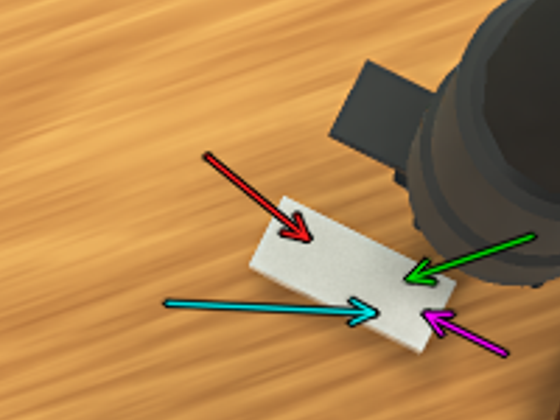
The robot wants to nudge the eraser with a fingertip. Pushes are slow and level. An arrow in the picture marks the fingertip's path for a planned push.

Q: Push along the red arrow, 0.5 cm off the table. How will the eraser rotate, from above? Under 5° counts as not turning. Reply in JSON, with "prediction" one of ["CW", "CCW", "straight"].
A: {"prediction": "straight"}
